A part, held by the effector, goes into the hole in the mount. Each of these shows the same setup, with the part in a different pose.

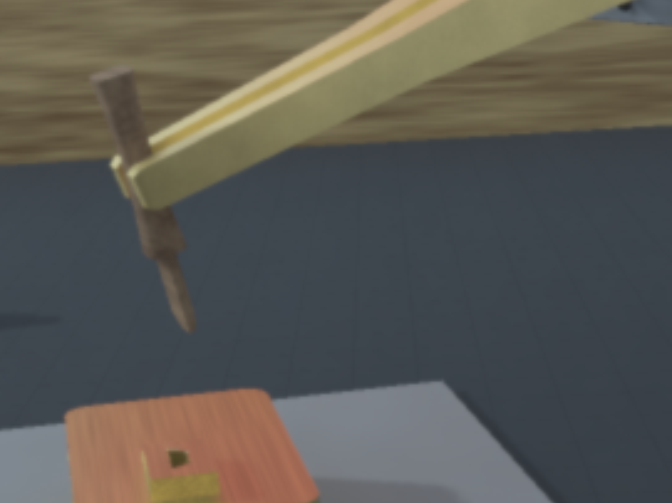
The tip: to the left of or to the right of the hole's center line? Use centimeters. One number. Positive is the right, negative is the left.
0.4

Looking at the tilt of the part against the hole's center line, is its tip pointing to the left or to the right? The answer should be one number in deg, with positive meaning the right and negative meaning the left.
12

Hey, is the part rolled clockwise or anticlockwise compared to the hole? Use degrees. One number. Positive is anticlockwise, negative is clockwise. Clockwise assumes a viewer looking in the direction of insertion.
11
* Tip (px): [189, 329]
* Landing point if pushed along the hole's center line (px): [198, 451]

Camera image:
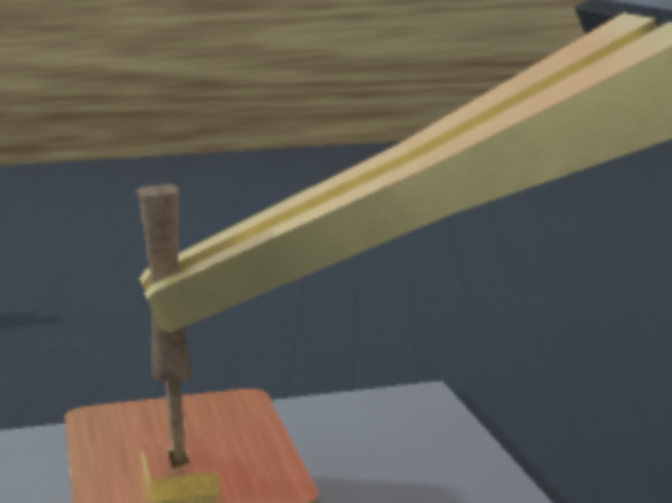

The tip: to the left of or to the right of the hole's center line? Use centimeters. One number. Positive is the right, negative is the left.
0.0

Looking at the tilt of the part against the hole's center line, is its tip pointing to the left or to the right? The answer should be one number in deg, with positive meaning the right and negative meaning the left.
0

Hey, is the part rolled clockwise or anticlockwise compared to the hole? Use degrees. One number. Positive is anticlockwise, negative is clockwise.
0
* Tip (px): [178, 457]
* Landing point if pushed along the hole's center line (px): [178, 457]

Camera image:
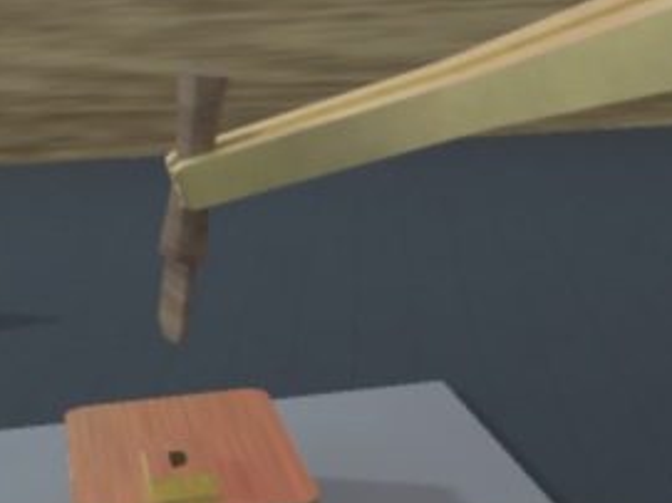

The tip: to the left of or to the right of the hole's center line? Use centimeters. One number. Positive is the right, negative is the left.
0.1

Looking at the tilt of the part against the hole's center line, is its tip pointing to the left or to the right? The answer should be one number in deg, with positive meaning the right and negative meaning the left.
-11

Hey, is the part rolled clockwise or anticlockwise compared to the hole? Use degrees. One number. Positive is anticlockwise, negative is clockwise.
21
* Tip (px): [173, 339]
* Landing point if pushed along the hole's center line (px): [182, 460]

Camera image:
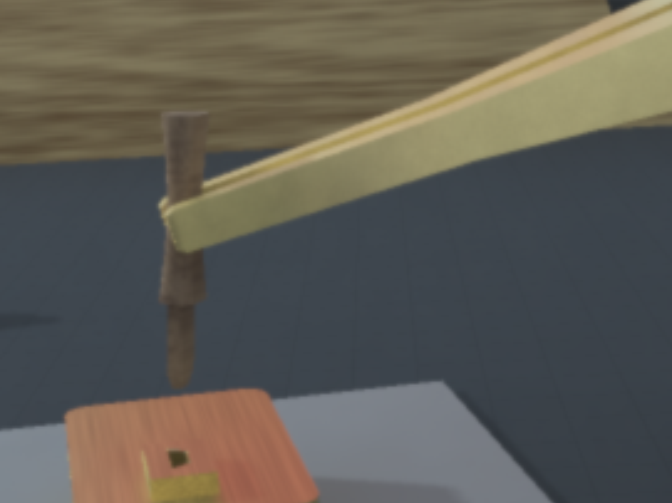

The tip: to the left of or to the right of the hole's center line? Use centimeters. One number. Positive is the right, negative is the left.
0.2

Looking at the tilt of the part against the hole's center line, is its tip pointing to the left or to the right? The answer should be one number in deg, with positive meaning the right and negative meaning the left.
-5

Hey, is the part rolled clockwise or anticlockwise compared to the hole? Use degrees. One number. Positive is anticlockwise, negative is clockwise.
-27
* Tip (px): [181, 386]
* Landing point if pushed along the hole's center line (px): [187, 459]

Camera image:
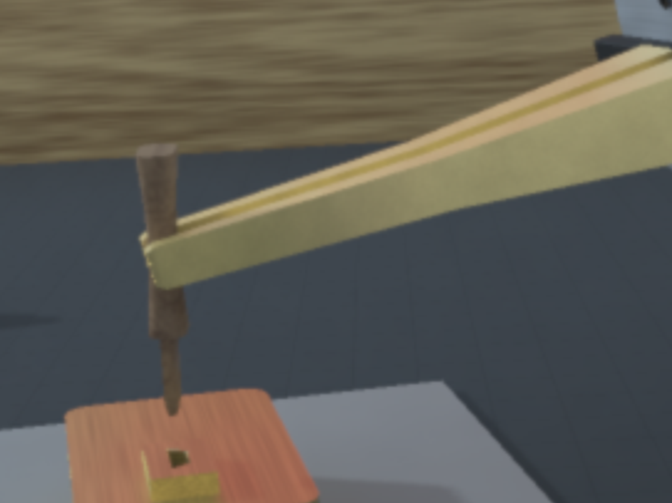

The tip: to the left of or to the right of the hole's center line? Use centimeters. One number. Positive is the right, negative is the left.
0.0

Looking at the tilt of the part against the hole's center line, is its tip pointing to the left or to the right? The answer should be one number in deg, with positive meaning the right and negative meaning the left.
0

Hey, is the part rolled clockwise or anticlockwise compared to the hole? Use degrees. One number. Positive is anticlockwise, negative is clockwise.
-13
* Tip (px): [174, 411]
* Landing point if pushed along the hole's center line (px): [177, 450]

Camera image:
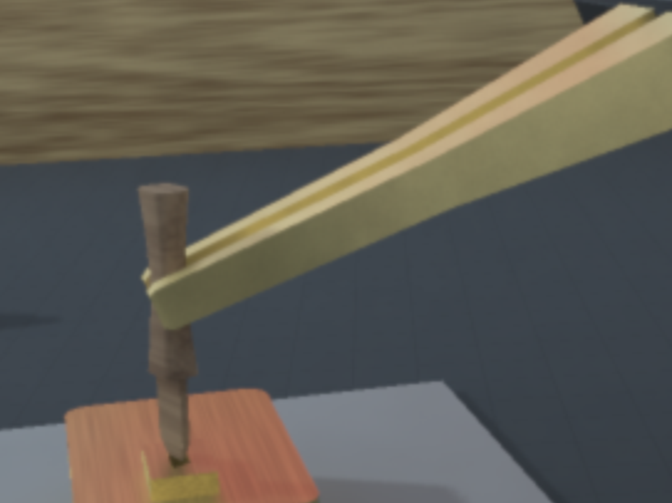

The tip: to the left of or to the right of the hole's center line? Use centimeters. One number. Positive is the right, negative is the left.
0.0

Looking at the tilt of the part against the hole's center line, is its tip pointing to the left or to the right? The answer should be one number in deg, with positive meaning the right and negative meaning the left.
-1

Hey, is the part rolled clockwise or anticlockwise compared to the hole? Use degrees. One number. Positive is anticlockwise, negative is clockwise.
23
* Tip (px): [177, 456]
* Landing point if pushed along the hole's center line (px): [177, 458]

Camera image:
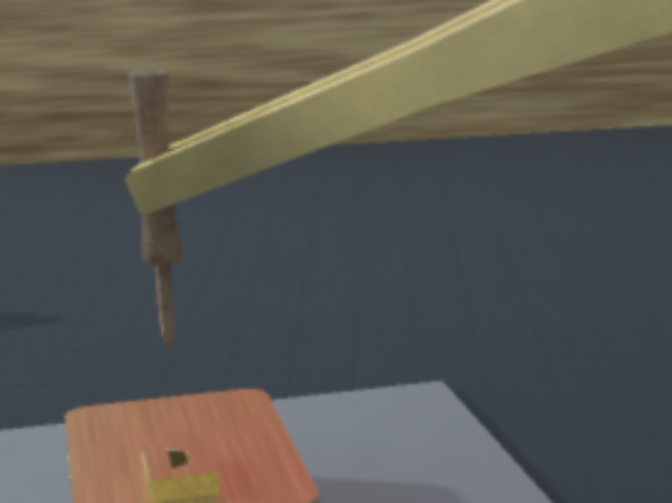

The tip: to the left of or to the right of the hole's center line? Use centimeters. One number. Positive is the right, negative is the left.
0.0

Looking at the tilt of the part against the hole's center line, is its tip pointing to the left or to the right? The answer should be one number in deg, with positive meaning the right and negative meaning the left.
0

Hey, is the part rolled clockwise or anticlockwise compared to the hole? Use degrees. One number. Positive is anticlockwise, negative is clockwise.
0
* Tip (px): [168, 343]
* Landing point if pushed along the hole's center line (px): [177, 457]

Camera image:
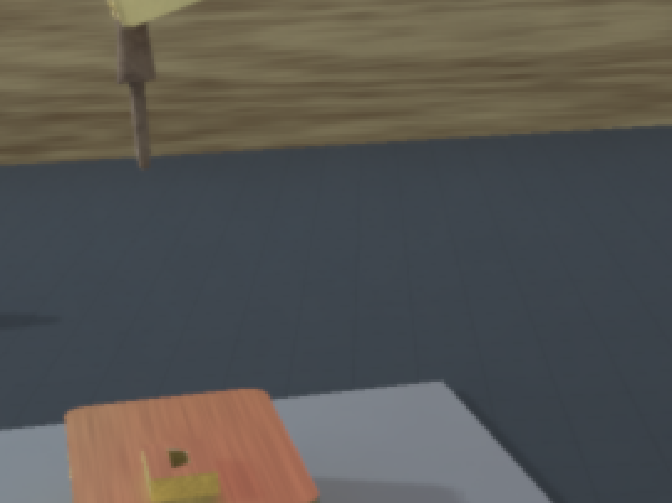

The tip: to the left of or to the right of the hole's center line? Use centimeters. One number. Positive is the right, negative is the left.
-0.2

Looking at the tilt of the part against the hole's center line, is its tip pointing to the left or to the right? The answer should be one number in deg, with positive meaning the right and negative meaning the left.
1

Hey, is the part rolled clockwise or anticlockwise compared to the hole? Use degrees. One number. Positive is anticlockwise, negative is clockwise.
0
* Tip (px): [145, 168]
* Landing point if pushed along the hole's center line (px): [167, 456]
